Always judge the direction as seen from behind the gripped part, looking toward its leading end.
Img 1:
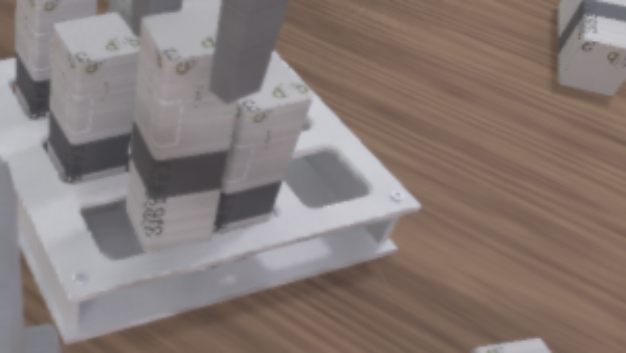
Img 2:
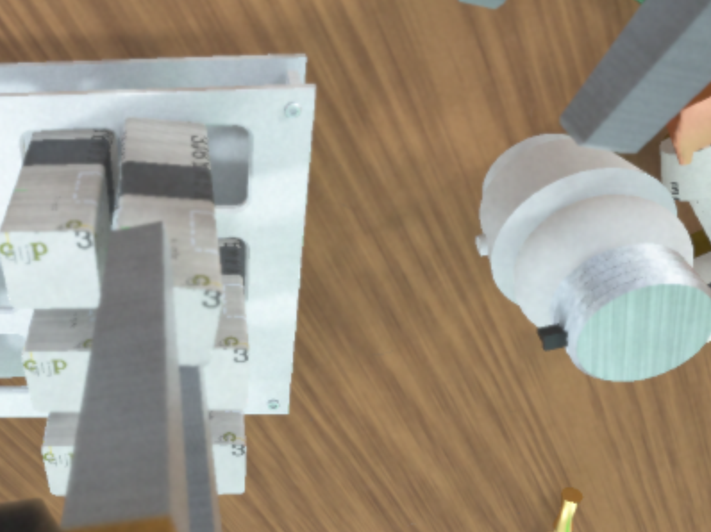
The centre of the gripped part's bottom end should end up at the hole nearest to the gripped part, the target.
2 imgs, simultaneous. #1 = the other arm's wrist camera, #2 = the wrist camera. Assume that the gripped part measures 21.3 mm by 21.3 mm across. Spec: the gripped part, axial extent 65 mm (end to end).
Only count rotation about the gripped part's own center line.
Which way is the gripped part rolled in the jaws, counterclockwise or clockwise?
clockwise
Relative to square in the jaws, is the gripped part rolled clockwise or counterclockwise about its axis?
clockwise
